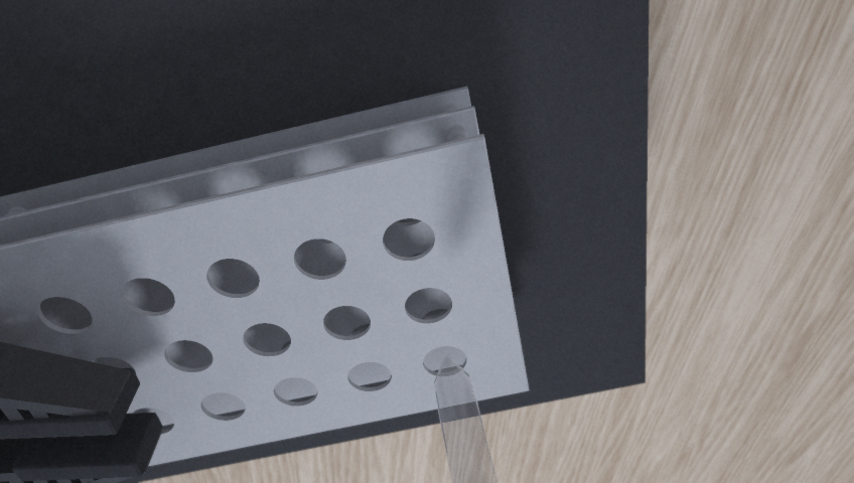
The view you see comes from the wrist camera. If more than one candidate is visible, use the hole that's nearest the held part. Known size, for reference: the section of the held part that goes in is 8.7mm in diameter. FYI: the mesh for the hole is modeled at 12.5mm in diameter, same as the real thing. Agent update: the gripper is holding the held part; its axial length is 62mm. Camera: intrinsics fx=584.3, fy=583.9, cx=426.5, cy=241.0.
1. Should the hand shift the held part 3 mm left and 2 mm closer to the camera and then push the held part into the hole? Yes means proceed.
No. Tilt the held part's tail end 3° left and 5° farther from the camera, pivoting on its tip. Then make that move, and push it straight in.
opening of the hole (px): (428, 306)
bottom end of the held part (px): (447, 360)
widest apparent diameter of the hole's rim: 48 px
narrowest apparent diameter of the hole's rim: 35 px
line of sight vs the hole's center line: 43°
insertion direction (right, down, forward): [-0.07, -0.59, 0.81]
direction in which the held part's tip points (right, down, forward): [-0.12, -0.50, 0.86]
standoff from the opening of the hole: 18 mm
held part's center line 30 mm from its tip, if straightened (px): (462, 475)
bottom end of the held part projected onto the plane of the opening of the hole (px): (440, 309)
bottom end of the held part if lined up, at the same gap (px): (433, 356)
